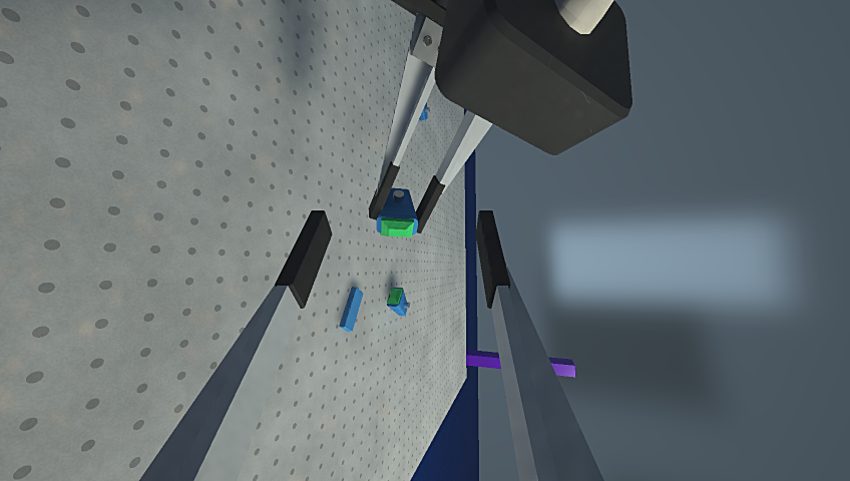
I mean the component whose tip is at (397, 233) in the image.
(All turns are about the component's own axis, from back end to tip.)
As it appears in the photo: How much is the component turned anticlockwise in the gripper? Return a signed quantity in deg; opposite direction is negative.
20
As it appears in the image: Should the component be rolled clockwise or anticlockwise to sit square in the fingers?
clockwise
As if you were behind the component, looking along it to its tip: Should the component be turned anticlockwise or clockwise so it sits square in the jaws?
anticlockwise
